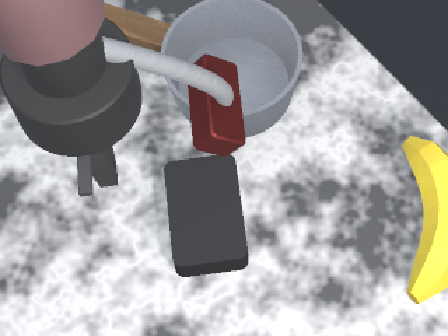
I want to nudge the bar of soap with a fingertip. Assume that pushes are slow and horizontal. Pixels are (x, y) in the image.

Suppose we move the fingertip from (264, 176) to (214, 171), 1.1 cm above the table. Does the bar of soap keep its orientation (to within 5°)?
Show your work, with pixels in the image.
In the image, it goes mostly left.
The center of mass is at (206, 214).
The push's line passes above the center of mass.
Pushing left, above the center of mass, turns it counterclockwise.
Answer: No.
